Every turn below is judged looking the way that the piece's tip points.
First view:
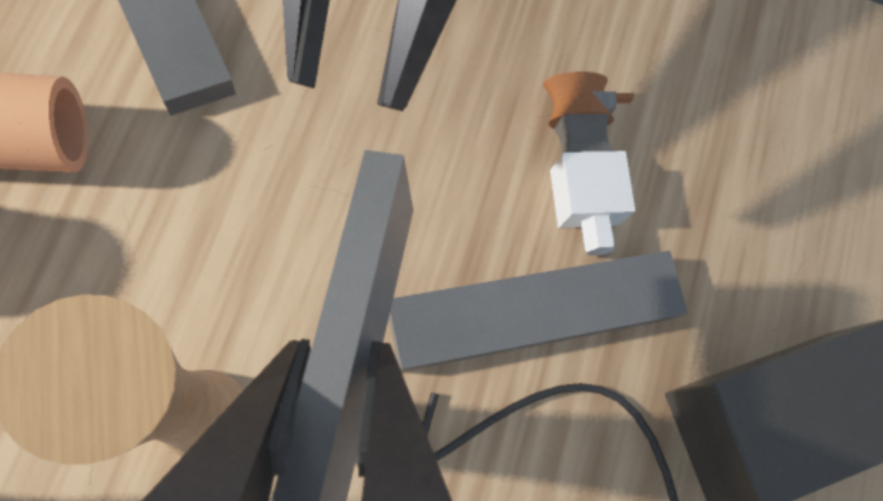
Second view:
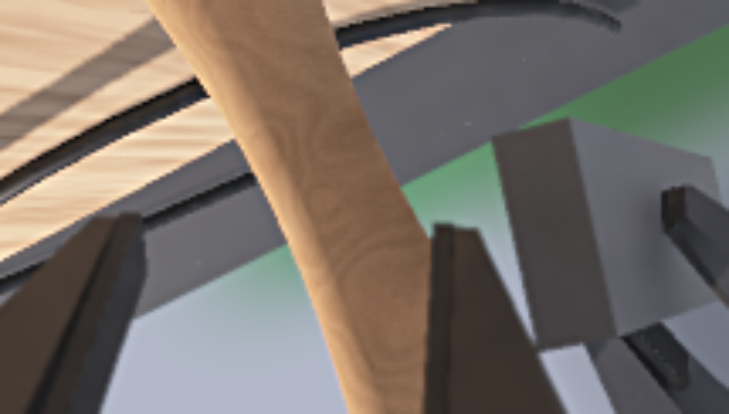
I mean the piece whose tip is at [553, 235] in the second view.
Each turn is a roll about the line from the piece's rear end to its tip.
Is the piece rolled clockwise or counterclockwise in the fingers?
counterclockwise
